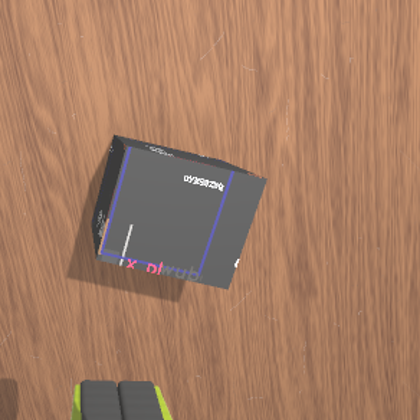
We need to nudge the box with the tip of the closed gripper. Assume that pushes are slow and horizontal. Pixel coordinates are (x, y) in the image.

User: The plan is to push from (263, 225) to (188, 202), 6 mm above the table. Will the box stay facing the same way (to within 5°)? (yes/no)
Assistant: yes
